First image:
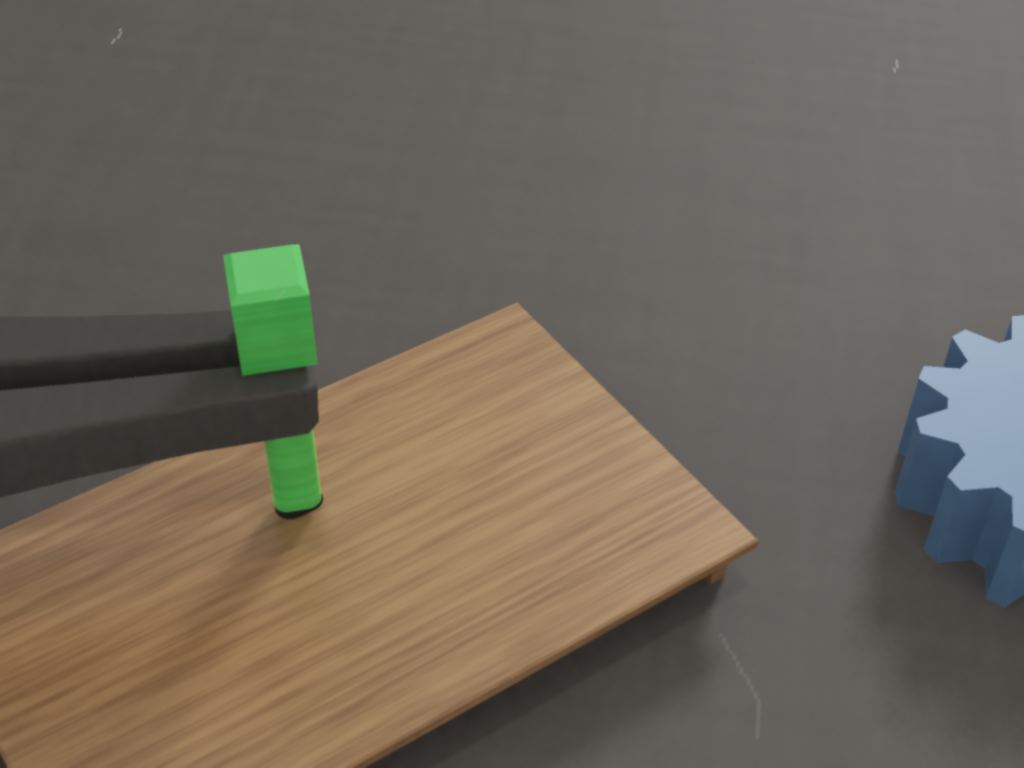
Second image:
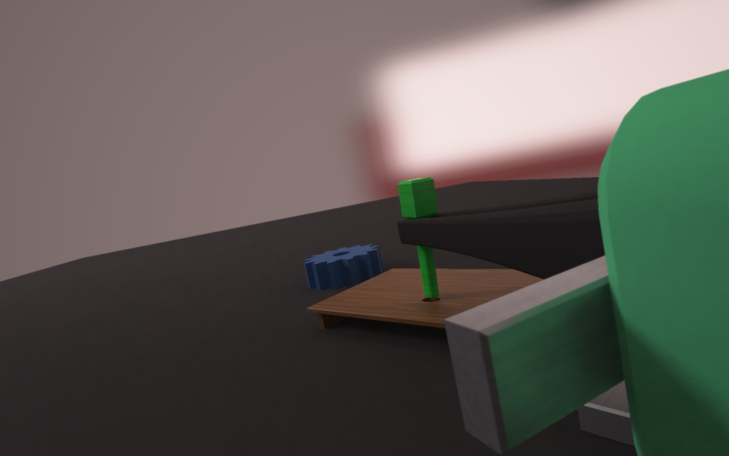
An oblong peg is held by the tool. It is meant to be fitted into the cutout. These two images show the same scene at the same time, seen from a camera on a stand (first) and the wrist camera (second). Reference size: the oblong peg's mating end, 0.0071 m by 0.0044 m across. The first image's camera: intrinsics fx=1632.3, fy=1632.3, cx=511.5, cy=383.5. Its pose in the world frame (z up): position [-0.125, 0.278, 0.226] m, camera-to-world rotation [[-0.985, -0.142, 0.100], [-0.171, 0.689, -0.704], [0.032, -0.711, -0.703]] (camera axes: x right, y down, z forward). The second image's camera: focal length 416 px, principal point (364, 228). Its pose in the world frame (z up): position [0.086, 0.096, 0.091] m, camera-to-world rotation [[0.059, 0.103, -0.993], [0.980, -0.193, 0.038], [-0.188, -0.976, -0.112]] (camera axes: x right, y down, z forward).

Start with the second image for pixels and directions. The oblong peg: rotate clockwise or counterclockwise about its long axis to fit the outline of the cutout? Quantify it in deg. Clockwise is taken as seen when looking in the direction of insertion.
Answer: Counterclockwise, 22 degrees
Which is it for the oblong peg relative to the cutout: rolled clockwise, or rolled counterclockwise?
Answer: Clockwise
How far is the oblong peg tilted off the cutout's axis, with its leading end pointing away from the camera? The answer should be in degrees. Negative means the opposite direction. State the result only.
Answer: 1
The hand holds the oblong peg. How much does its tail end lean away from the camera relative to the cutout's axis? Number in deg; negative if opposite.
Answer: -1
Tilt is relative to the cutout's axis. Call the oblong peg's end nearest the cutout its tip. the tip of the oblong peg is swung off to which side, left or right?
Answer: left
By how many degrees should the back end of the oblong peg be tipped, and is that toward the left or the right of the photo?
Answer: 2°, toward the left.
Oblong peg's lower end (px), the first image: (297, 500)
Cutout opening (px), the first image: (298, 503)
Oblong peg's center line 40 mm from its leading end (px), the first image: (269, 303)
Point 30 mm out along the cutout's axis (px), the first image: (285, 358)
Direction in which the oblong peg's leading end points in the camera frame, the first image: [0.00, 0.70, 0.72]
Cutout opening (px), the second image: (431, 299)
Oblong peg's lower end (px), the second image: (431, 295)
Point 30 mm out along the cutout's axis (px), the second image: (417, 225)
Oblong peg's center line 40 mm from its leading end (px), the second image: (417, 195)
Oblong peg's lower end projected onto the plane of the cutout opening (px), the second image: (432, 299)
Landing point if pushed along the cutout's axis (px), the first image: (298, 506)
